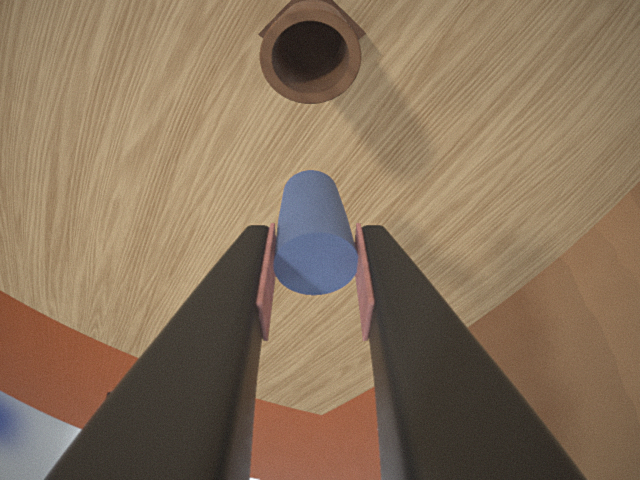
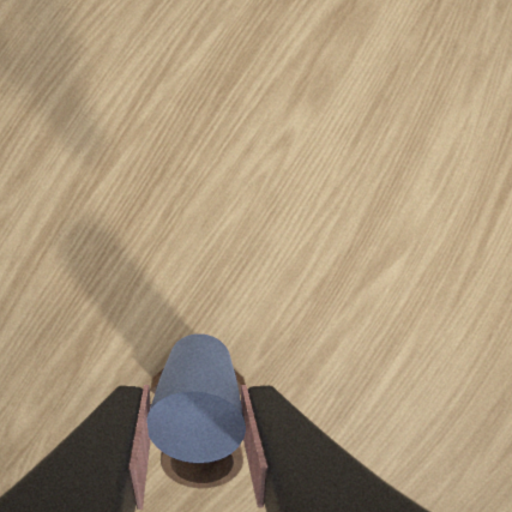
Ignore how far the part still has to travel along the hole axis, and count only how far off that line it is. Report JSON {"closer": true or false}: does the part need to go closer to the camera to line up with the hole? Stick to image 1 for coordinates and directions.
{"closer": true}
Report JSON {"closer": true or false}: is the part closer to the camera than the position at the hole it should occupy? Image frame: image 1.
{"closer": false}
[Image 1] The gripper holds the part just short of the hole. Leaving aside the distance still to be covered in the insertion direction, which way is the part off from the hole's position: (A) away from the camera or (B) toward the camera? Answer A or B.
A
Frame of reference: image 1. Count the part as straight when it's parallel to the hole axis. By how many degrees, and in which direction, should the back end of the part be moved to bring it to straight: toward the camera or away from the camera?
2°, away from the camera
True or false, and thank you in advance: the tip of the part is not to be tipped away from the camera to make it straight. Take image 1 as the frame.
True
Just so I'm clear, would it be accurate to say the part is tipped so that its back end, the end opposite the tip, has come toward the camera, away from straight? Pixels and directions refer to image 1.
Yes
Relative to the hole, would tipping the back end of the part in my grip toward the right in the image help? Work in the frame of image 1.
No
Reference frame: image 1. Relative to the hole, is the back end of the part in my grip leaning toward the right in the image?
Yes
